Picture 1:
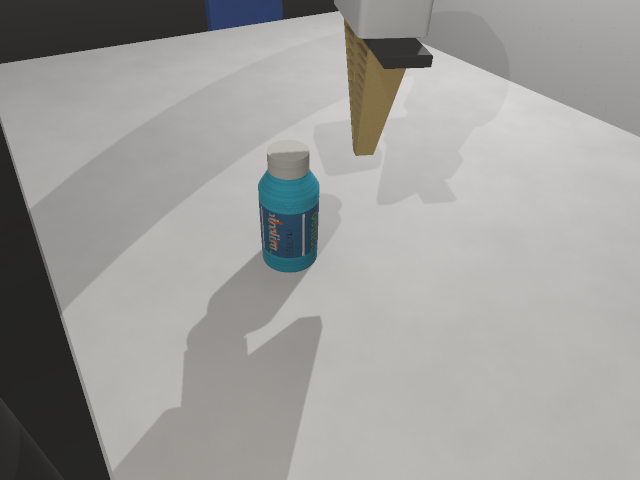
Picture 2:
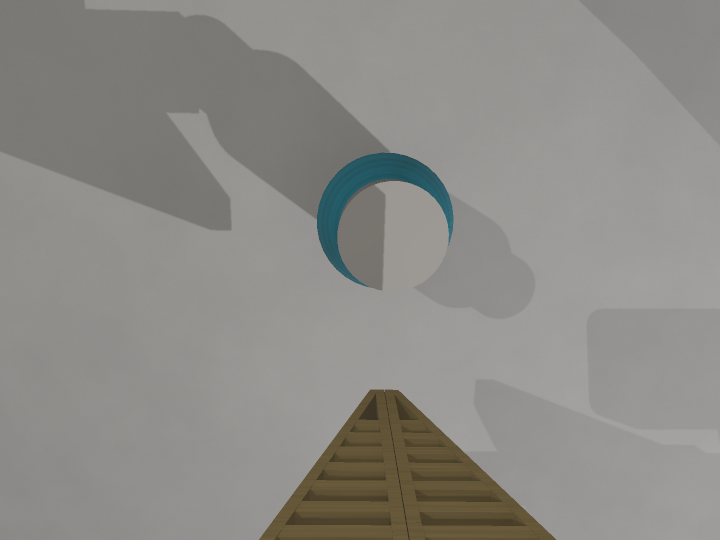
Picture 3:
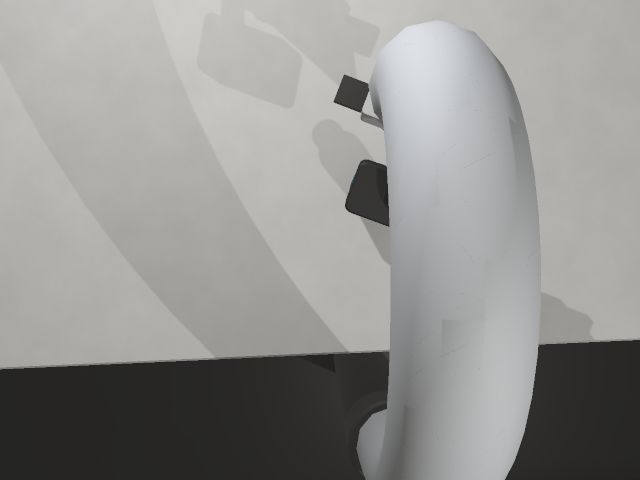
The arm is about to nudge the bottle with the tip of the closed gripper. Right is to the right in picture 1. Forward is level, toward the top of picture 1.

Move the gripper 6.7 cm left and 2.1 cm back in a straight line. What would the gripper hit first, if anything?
The bottle
